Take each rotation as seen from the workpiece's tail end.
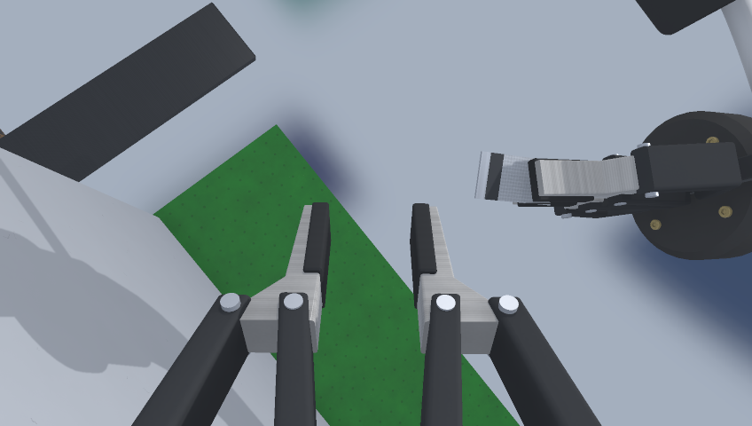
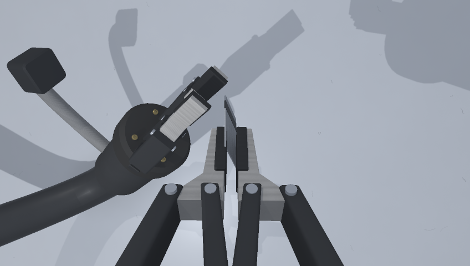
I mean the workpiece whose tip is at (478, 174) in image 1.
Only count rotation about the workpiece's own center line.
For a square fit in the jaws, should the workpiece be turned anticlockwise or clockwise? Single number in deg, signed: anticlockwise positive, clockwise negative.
-19

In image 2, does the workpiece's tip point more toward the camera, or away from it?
away
